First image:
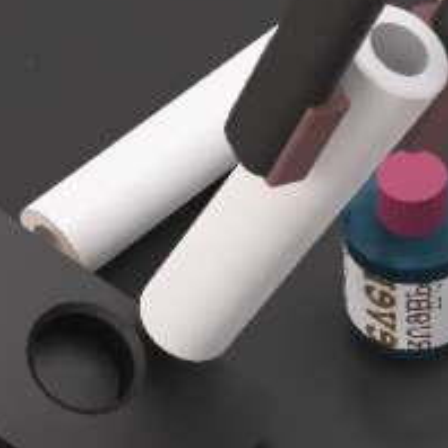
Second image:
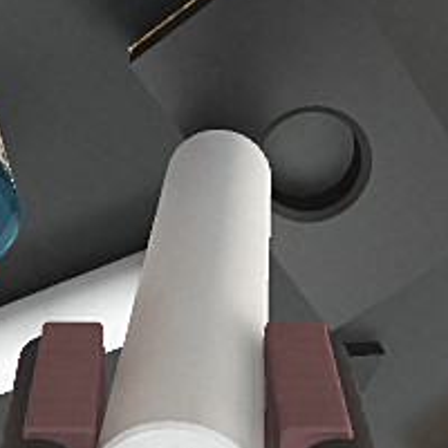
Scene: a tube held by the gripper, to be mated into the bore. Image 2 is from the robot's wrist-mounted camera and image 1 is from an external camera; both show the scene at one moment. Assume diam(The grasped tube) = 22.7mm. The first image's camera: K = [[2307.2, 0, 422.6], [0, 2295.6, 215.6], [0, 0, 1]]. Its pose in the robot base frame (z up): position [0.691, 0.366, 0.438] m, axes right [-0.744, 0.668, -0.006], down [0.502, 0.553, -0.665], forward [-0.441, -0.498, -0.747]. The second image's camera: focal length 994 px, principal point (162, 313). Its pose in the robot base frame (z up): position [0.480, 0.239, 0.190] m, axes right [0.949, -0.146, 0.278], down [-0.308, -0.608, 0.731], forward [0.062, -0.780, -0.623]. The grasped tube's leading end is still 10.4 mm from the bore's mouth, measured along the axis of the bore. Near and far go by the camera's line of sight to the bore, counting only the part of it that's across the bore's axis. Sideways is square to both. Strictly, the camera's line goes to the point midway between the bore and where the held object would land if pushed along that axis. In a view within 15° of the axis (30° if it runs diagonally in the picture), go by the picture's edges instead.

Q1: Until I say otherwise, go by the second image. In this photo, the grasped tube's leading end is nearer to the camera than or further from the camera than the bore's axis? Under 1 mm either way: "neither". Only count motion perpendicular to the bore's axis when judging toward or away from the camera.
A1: nearer
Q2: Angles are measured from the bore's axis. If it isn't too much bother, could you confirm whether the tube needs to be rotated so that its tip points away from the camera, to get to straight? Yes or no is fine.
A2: Yes
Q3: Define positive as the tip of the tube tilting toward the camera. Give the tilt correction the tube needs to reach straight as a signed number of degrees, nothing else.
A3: -3
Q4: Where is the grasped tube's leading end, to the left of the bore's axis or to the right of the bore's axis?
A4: left
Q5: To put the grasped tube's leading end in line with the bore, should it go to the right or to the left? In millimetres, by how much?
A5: 20.4 mm right
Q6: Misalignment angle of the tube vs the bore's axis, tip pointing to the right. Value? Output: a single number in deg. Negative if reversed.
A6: 7
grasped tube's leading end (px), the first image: (186, 317)
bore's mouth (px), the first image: (86, 357)
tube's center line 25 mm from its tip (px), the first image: (233, 258)
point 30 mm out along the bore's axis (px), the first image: (131, 301)
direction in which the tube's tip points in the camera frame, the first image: [-0.47, 0.54, 0.70]
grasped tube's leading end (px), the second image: (218, 179)
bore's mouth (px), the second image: (311, 165)
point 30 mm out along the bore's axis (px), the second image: (330, 212)
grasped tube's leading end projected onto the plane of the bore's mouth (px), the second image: (216, 164)
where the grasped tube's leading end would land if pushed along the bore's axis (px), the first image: (171, 335)
